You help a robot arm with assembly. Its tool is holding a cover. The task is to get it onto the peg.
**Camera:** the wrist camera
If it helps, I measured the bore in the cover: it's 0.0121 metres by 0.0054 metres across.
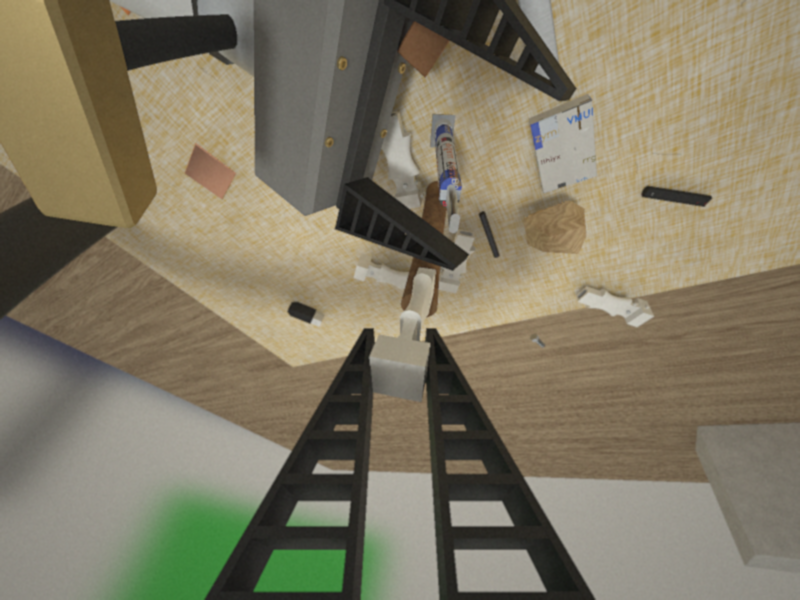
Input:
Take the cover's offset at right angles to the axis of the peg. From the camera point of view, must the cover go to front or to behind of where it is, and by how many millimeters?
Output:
To front, 25.7 mm
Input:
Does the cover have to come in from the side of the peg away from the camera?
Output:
Yes
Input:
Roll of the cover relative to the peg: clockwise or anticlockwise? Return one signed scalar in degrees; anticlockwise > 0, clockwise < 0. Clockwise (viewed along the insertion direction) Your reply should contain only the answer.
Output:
0.5
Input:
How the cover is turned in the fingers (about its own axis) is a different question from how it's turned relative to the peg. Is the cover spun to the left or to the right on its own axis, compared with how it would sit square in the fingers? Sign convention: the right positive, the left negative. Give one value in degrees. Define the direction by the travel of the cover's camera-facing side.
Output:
1.1
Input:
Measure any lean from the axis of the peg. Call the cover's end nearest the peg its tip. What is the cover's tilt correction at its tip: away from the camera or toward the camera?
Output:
The tip needs 14.0° toward the camera.
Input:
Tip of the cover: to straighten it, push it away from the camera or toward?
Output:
Toward
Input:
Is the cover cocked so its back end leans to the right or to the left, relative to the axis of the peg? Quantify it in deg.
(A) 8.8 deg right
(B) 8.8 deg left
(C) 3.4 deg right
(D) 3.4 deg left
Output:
B
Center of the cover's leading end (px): [426, 280]
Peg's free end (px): [454, 223]
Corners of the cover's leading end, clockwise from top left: [418, 267], [435, 269], [433, 293], [417, 291]
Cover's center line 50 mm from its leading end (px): [407, 344]
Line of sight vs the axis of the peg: 35.8 deg
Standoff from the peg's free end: 13.0 mm
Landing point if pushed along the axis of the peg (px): [425, 264]
